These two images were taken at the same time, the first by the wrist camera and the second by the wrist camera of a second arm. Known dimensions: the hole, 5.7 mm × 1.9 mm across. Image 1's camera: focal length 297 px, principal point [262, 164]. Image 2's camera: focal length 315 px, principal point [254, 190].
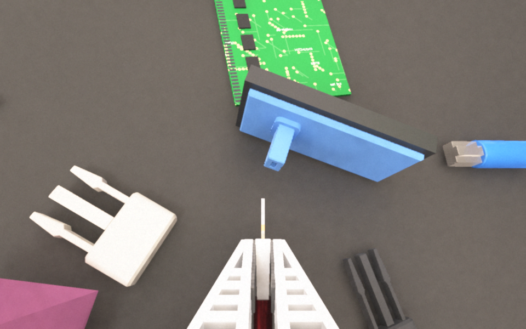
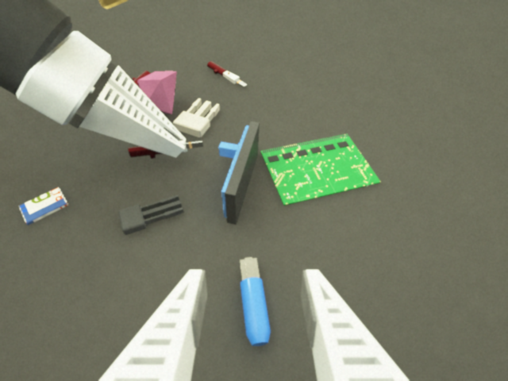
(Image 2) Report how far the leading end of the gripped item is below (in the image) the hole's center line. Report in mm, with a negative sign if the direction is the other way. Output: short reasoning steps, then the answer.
Leading end at [202, 143], hole at [220, 148]
Gap along the axis ≈ 15.1 mm
Pushed straight in, it lands at [219, 147]
Its miss has a component of 1.7 px toward the top of the picture
Scale that way ≈ 1.2 px/mm
Offset = 1.7 / 1.2 = 1.4 mm
So: -1.4
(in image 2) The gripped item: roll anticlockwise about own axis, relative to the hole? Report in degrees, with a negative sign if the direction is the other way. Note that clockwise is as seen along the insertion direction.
9
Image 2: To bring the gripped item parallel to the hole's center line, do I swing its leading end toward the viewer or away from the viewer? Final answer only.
toward
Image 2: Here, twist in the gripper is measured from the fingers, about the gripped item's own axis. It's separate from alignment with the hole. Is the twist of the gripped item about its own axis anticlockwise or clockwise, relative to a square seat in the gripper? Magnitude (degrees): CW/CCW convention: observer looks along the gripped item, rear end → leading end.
0 deg
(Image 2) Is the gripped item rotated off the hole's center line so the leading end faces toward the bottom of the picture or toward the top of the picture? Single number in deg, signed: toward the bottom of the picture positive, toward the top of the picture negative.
-17
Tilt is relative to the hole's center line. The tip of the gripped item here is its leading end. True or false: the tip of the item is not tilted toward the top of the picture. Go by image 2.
False
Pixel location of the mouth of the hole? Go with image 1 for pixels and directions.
[273, 165]
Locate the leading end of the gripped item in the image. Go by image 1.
[262, 199]
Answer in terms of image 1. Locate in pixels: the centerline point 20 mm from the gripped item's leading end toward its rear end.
[262, 255]
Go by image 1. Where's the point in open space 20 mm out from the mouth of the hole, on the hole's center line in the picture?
[258, 212]
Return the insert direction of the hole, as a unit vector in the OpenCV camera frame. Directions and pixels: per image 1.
[0.30, -0.89, 0.35]
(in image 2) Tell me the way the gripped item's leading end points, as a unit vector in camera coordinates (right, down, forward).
[0.99, -0.12, 0.01]
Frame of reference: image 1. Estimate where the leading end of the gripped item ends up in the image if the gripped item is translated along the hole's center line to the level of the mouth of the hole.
[274, 163]
